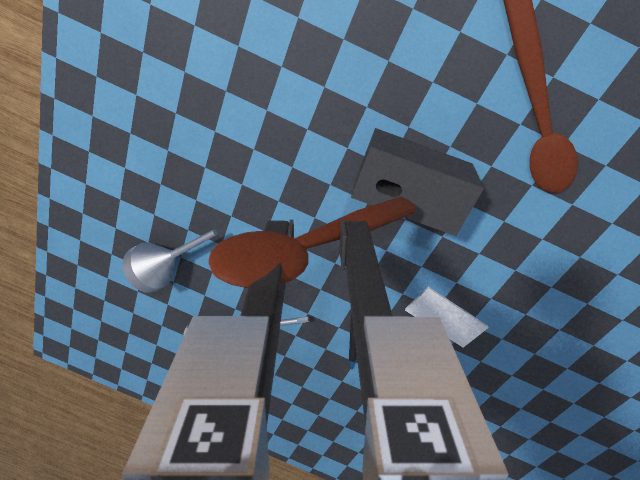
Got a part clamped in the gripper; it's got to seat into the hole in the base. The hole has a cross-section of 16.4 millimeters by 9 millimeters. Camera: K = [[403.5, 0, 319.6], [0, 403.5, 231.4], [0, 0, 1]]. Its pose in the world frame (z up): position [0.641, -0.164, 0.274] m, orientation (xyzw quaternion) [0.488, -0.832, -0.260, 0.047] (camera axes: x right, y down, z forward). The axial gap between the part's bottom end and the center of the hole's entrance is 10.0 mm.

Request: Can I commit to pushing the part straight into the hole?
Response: No. Tilt the part's tail end 25 degrees right and 15 degrees farther from the camera, pivoting on its leading end. Roll it 3 degrees counterclockwise, as seen from its tail end. Shift the part 12.0 mm left and 5.8 mm closer to the camera. Then guide it straight in.
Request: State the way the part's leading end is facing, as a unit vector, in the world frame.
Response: [-0.40, -0.27, -0.87]
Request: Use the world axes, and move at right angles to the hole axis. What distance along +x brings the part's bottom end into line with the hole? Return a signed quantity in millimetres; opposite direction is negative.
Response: 10.7
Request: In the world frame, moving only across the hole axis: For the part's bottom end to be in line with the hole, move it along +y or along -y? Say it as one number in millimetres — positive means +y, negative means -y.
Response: 8.0
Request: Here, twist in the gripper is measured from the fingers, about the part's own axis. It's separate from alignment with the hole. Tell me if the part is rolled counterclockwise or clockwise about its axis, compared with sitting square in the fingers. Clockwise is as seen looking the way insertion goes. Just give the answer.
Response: Clockwise
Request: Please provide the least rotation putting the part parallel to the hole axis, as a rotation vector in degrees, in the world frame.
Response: [16, -24, 0]
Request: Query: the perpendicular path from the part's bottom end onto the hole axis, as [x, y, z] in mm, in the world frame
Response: [10.7, 8.0, 0.0]
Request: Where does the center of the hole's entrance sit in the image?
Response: [388, 188]
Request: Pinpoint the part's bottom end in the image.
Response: [409, 204]
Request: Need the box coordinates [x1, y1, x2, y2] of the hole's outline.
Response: [375, 179, 402, 197]
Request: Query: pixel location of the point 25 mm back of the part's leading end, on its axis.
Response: [389, 211]
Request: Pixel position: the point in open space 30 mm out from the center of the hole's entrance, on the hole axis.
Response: [387, 209]
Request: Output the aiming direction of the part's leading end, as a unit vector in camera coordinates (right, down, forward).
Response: [0.59, -0.20, 0.78]
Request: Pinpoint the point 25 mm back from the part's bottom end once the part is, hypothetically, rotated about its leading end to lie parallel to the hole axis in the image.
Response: [409, 223]
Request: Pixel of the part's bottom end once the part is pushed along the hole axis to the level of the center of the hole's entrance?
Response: [409, 197]
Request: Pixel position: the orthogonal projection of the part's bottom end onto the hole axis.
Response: [388, 195]
